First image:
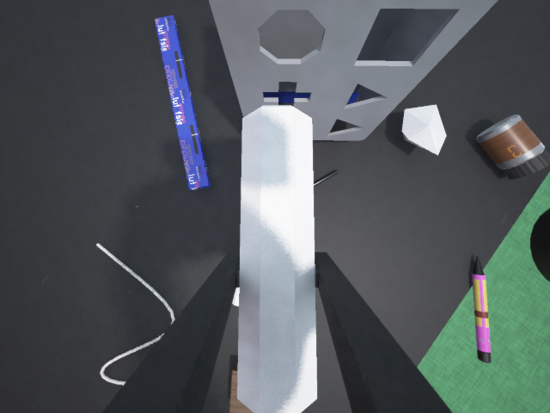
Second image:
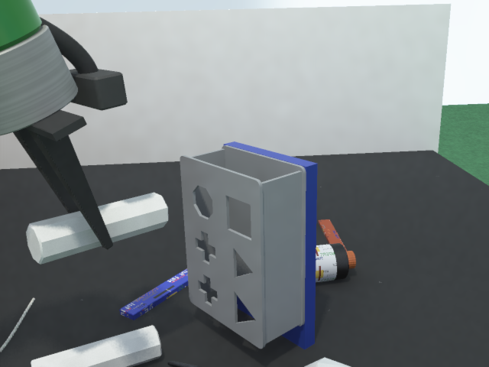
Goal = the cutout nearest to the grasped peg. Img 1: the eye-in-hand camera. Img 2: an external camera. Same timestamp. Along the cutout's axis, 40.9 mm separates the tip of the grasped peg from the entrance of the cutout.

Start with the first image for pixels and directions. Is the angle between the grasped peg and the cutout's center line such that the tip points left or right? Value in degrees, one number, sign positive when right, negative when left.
-0.6
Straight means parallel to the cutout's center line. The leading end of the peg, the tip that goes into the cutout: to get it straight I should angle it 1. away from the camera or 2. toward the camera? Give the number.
2
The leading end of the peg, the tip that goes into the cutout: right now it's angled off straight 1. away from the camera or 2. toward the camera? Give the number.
1
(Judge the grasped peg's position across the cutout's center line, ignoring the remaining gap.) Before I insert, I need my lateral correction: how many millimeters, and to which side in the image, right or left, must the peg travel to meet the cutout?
5.9 mm, right
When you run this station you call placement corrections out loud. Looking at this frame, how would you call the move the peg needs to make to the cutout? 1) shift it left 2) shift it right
2
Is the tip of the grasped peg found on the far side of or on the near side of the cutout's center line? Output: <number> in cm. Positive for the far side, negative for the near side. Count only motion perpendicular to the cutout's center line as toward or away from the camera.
-0.31
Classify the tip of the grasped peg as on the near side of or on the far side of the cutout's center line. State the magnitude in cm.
0.31 cm to the near side
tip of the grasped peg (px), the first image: (277, 122)
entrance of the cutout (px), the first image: (290, 40)
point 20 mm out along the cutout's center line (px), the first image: (290, 81)
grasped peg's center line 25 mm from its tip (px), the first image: (277, 179)
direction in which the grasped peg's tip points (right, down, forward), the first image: [0.00, -0.99, 0.11]
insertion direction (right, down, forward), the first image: [0.01, -1.00, 0.09]
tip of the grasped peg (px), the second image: (159, 209)
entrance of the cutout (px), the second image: (202, 202)
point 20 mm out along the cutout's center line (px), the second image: (184, 208)
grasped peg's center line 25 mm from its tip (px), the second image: (133, 216)
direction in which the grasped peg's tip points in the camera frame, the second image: [0.75, -0.20, 0.64]
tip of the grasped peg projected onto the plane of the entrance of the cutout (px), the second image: (198, 197)
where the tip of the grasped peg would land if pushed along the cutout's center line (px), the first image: (278, 35)
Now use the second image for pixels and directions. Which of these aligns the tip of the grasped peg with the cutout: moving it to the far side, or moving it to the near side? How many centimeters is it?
0.42 cm to the near side
